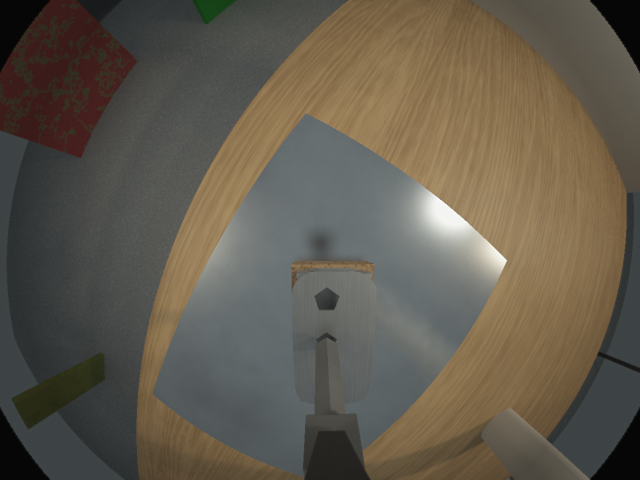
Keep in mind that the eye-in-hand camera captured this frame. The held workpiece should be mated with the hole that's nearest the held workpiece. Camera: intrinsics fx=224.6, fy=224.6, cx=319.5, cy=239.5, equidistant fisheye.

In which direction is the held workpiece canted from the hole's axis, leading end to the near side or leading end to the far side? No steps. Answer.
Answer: near side
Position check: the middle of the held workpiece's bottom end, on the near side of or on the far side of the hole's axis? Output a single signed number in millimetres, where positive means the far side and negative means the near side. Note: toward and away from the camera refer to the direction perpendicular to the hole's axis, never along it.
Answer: -0.8
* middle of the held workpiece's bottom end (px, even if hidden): [326, 345]
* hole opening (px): [326, 342]
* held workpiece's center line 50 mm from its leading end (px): [329, 398]
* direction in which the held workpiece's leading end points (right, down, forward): [0.00, -0.19, 0.98]
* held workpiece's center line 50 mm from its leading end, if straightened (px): [329, 386]
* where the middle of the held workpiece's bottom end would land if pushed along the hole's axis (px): [326, 341]
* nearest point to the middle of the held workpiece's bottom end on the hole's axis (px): [326, 346]
